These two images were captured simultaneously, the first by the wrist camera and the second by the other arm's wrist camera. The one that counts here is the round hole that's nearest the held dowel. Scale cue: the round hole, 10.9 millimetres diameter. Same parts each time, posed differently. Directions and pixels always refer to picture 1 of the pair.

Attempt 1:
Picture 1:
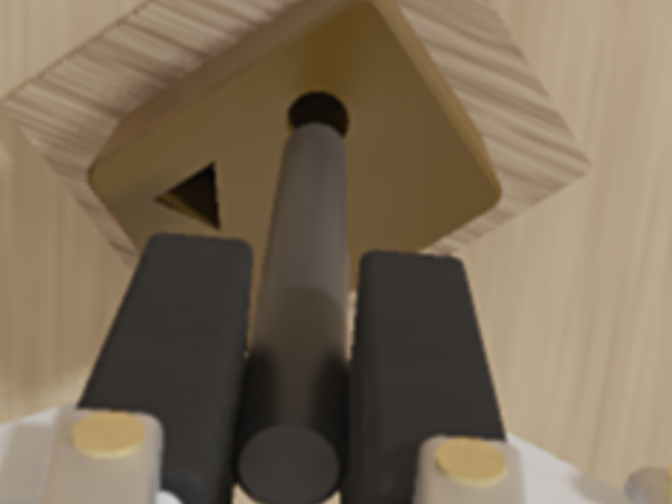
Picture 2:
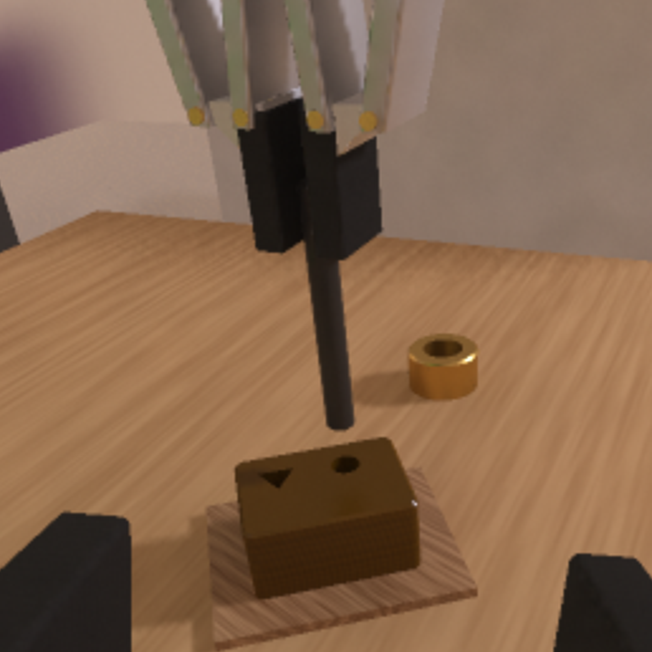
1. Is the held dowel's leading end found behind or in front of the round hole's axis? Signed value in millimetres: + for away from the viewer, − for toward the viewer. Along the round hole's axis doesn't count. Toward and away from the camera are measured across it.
0.0
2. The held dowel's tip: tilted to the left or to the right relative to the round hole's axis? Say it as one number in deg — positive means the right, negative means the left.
0
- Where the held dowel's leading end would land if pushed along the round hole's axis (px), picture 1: (317, 121)

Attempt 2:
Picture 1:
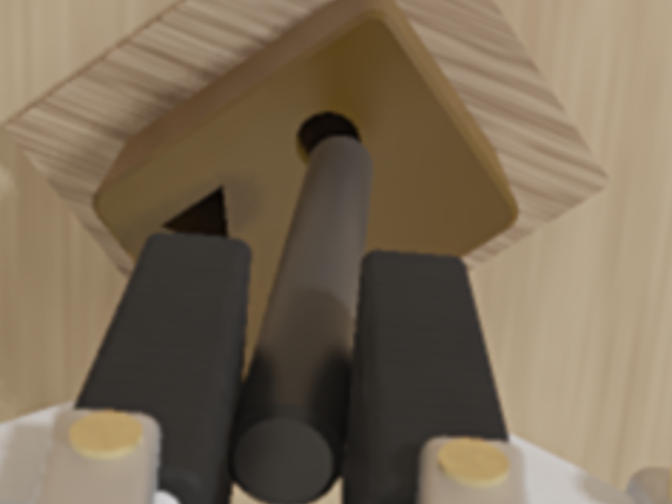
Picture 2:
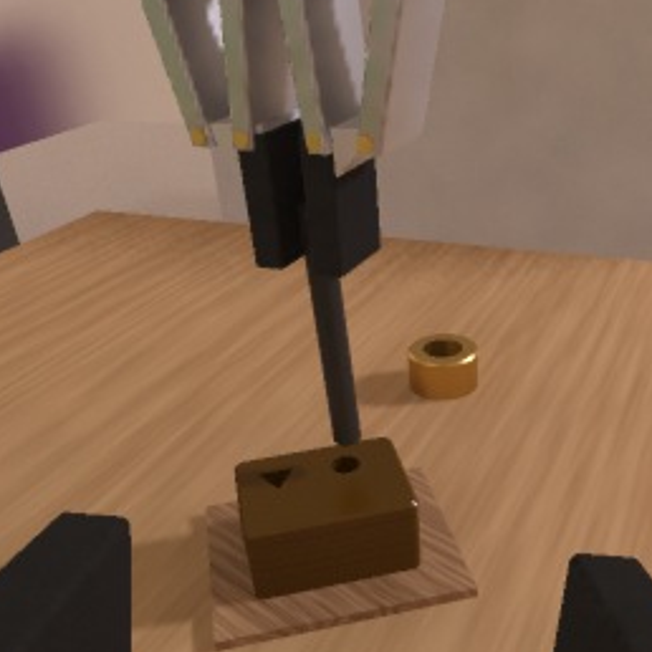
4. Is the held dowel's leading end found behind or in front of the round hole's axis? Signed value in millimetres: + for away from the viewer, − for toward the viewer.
0.1
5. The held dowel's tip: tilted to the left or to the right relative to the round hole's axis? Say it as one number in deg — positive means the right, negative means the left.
3
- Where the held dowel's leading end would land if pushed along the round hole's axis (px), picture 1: (341, 143)
